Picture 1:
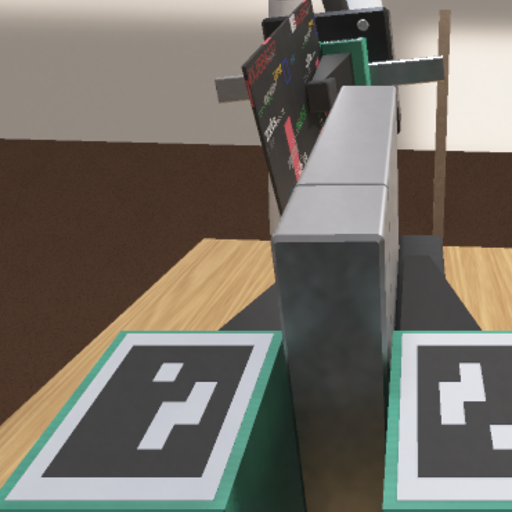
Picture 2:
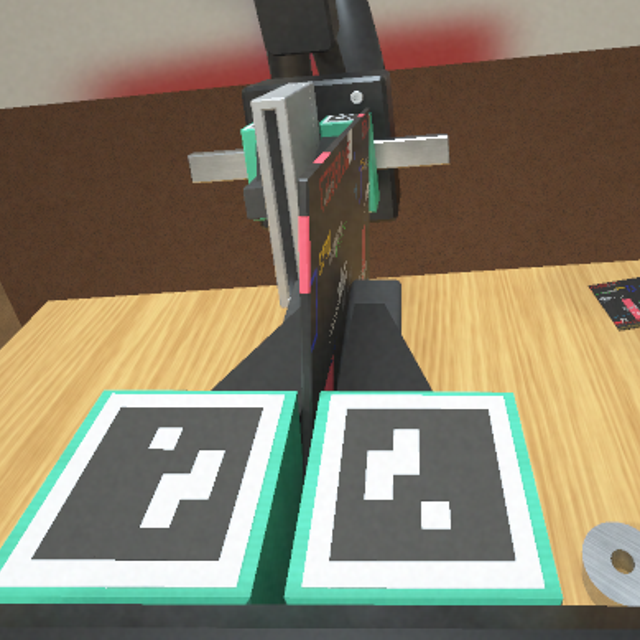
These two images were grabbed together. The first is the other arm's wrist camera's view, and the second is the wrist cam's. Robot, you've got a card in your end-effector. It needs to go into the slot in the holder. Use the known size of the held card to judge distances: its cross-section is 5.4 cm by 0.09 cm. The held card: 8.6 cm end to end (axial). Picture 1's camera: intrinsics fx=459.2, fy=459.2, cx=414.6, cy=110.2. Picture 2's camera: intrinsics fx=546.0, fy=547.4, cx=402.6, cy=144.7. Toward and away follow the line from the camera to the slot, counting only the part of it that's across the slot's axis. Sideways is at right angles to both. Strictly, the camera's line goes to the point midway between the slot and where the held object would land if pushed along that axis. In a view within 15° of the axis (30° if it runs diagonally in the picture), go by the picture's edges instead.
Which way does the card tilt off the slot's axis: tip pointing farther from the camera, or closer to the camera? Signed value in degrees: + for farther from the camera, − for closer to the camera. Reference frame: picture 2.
5
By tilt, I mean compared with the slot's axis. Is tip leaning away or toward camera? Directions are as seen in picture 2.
away
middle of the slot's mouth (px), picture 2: (282, 207)
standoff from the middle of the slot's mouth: 22.7 mm
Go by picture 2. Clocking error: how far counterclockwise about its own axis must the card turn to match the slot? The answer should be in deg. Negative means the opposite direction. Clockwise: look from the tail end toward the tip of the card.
5
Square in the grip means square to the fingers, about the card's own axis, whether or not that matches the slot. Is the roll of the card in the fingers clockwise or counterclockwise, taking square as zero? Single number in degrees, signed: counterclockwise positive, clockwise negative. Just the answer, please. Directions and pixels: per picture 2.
0
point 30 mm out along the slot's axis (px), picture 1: (381, 167)
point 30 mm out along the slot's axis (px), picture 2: (252, 249)
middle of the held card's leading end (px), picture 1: (270, 171)
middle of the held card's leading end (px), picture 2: (367, 219)
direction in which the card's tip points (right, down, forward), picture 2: [0.00, -0.13, 0.99]
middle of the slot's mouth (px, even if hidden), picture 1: (374, 236)
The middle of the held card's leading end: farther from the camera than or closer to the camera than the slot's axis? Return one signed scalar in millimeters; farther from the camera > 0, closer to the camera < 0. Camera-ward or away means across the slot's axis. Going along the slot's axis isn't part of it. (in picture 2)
-16.1
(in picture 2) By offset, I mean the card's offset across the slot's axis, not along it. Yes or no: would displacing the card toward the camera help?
No
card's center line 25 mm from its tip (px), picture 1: (291, 126)
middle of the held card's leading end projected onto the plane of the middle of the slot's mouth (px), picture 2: (373, 191)
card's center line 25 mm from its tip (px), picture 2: (359, 252)
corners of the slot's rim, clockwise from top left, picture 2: (263, 111), (274, 110), (300, 297), (289, 298)
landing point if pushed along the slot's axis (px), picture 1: (237, 225)
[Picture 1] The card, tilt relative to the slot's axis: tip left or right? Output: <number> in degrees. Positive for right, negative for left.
3
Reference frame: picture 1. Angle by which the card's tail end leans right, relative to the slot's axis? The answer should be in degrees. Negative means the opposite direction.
-3
